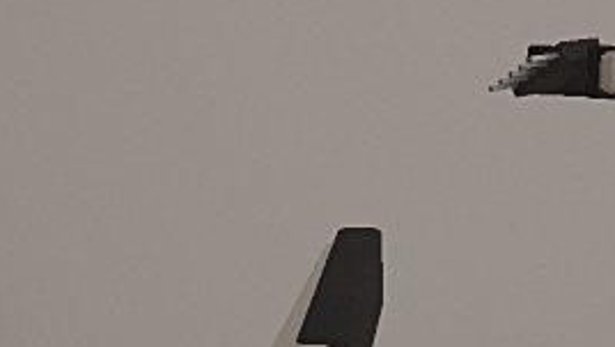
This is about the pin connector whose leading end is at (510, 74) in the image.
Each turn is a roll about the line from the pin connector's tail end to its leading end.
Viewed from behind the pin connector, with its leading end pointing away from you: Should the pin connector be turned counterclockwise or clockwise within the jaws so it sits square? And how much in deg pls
Counterclockwise, 26 deg
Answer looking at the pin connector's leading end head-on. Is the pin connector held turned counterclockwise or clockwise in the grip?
Counterclockwise
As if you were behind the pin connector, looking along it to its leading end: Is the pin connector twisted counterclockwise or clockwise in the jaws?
Clockwise
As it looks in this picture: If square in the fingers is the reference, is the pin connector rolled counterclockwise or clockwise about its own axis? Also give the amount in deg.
Counterclockwise, 26 deg
